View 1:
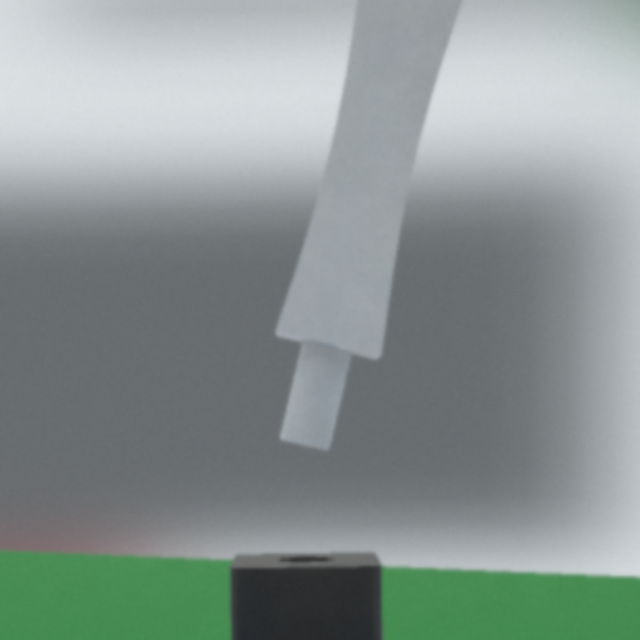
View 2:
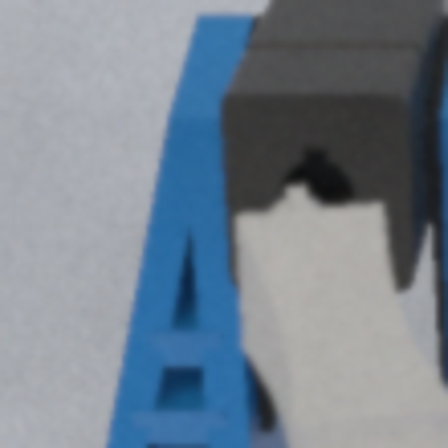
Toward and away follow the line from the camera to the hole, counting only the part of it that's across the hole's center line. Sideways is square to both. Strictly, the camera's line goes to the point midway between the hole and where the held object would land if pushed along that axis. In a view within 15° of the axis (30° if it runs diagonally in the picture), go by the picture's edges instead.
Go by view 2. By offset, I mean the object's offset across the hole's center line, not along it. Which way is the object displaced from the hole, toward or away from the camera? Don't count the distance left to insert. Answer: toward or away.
toward
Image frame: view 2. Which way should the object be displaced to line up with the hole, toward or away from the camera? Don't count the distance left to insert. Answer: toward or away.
away
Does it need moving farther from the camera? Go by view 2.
Yes.
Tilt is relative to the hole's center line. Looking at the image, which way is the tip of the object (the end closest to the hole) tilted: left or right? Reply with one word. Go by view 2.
left
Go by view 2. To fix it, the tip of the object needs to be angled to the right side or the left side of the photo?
It needs to be angled to the right side.
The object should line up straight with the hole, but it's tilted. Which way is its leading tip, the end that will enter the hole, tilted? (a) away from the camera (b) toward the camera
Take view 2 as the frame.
a
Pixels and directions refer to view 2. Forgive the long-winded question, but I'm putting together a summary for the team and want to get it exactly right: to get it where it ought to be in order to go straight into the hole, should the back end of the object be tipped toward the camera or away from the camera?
Away
